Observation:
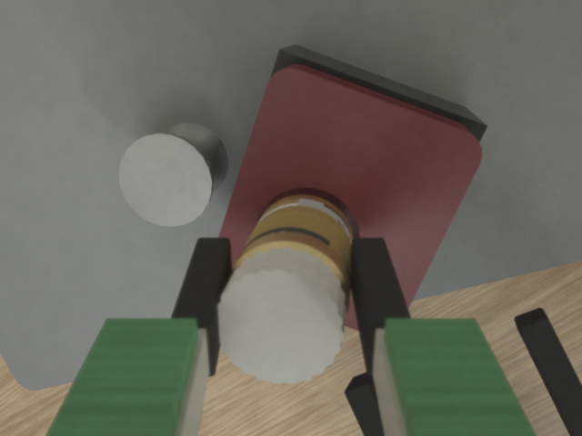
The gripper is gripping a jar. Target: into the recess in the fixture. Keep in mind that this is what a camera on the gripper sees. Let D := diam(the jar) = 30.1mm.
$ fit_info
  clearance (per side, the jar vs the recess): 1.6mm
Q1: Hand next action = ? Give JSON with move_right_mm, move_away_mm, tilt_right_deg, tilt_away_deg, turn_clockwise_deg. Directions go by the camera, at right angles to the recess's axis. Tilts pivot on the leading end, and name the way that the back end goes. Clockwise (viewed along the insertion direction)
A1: {"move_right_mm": 0.5, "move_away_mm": 0.8, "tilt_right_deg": 0, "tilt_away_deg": 0, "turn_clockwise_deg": 0}
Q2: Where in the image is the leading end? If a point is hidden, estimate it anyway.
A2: (304, 239)
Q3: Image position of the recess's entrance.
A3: (306, 238)
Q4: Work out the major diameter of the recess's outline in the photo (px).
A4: 105
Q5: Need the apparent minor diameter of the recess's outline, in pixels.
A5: 97
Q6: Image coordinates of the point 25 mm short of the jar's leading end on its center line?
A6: (294, 274)
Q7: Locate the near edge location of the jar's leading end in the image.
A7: (315, 200)
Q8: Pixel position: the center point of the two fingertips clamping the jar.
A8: (291, 260)
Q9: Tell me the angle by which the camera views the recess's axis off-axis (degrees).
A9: 23
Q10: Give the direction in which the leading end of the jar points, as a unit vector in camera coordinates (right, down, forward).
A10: [0.13, -0.34, 0.93]
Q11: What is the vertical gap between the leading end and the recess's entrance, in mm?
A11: 3
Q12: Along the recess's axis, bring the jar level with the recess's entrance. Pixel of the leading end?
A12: (305, 235)
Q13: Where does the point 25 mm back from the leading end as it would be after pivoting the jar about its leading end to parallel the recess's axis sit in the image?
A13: (294, 274)
